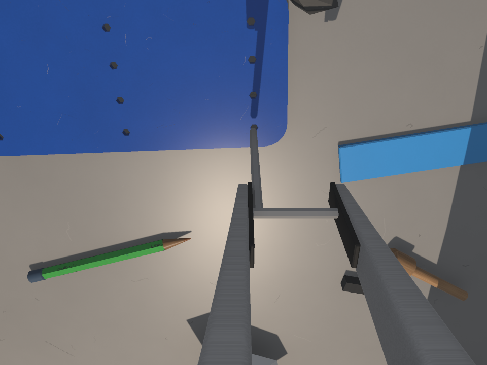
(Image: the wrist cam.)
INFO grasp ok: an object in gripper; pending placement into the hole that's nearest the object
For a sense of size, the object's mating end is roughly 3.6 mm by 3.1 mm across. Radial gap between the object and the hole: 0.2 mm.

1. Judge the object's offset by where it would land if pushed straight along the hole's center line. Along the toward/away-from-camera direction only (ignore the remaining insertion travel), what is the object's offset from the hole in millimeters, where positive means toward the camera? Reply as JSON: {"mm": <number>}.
{"mm": 1}

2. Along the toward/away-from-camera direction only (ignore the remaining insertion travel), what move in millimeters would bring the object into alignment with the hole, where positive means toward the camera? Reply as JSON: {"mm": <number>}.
{"mm": -1}
